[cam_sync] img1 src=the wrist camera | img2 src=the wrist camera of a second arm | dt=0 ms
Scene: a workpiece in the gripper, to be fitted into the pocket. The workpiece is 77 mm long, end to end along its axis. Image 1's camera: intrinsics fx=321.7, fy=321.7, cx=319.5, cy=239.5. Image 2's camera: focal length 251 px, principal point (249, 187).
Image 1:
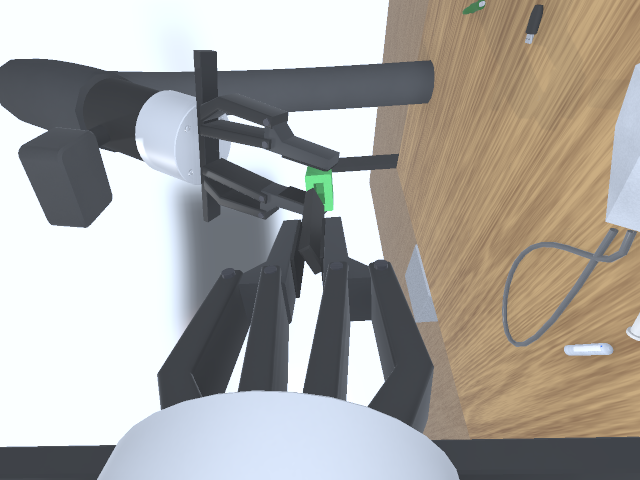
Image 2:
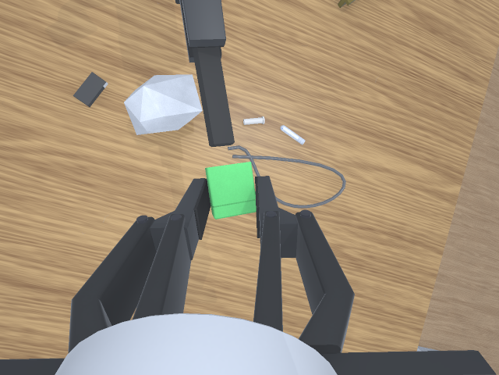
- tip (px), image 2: (222, 145)
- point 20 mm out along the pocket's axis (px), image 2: (222, 130)
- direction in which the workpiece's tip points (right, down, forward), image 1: [0.00, -0.46, 0.89]

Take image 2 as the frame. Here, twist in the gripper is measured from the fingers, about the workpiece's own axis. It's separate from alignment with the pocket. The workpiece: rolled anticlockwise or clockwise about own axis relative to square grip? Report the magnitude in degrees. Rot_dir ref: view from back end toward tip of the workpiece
anticlockwise, 24 degrees
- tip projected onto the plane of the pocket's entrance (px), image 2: (225, 165)
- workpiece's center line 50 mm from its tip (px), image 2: (207, 57)
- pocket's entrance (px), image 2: (227, 164)

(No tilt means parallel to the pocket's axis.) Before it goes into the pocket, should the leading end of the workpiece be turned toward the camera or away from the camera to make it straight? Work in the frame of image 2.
away
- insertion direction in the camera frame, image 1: [0.03, -0.48, 0.87]
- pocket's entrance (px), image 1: (319, 193)

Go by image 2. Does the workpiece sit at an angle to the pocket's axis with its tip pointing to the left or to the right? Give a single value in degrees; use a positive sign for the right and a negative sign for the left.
1

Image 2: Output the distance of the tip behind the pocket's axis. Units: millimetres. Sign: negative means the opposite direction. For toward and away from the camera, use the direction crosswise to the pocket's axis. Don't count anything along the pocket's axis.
-2

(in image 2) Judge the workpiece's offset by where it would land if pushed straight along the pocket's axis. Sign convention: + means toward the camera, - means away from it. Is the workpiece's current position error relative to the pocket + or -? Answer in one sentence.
The error is +.
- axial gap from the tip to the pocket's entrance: 11 mm
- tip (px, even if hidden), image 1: (315, 198)

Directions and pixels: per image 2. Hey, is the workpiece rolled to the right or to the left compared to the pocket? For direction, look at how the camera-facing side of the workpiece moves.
right

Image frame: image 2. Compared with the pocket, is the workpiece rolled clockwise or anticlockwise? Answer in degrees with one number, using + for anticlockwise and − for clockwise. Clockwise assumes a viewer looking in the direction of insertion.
24
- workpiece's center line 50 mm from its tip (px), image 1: (313, 233)
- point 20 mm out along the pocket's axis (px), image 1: (318, 205)
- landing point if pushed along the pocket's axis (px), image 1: (315, 192)

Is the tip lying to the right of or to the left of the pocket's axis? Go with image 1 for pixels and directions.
left

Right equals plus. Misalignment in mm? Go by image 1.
-2 mm
